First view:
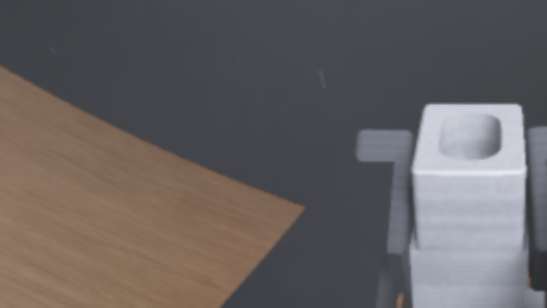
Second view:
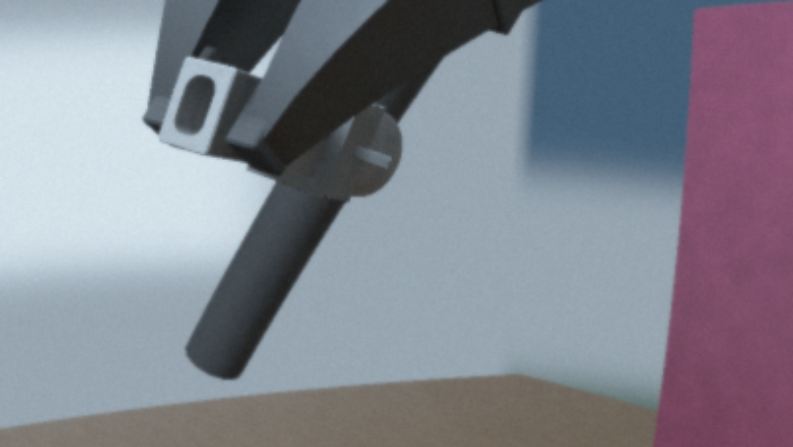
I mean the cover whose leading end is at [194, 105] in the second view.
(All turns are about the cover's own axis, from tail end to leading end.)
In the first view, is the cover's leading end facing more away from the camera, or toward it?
toward
